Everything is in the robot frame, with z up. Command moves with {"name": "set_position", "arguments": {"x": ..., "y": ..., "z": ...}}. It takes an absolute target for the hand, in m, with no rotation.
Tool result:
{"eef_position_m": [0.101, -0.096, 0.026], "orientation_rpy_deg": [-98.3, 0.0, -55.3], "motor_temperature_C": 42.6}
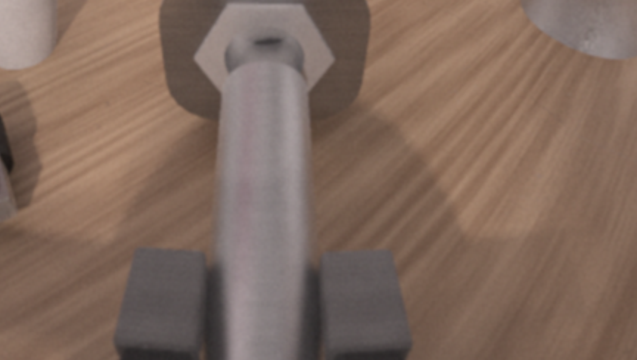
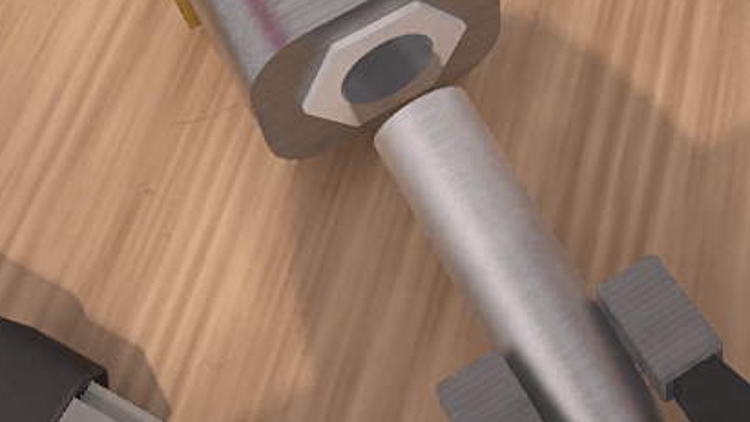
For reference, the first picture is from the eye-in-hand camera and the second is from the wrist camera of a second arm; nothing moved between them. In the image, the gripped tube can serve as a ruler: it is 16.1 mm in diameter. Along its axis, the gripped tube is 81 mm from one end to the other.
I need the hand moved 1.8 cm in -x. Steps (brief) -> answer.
Now at [0.101, -0.096, 0.026]
Move by [-0.018, 0.000, 0.000]
x: 0.101 - 0.018 = 0.083
y: -0.096 + 0.000 = -0.096
z: 0.026 + 0.000 = 0.026
Answer: {"name": "set_position", "arguments": {"x": 0.083, "y": -0.096, "z": 0.026}}
